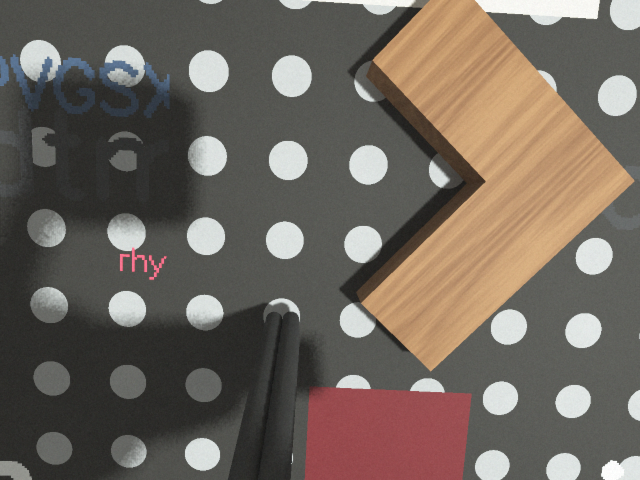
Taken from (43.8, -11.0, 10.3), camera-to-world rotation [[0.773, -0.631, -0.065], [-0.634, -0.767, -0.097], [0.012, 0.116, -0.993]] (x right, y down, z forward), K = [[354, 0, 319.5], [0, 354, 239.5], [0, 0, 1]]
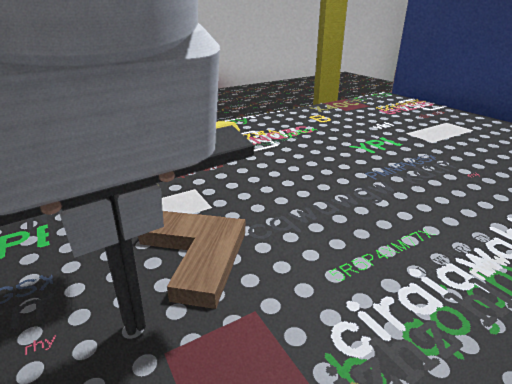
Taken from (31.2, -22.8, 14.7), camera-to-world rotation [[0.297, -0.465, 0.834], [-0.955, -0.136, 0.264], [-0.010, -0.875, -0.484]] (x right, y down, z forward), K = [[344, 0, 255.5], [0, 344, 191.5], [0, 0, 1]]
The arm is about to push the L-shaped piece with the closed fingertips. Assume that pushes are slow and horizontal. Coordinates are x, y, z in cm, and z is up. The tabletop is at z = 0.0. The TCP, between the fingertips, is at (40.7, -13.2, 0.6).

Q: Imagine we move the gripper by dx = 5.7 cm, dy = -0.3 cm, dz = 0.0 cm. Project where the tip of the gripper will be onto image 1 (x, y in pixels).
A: (448, 210)

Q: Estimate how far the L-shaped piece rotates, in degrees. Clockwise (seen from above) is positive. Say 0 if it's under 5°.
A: -12

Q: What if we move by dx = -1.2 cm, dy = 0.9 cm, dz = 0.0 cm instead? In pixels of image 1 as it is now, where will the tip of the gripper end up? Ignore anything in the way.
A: (232, 331)
